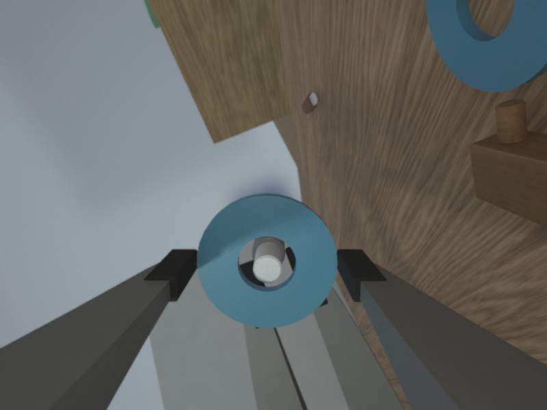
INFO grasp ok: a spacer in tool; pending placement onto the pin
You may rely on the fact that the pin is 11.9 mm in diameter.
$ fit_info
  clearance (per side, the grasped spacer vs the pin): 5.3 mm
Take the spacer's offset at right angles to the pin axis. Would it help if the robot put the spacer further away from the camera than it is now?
Yes
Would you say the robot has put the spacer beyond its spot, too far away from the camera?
No
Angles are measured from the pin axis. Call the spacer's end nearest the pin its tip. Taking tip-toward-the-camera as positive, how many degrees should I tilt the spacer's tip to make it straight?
-2.1 degrees
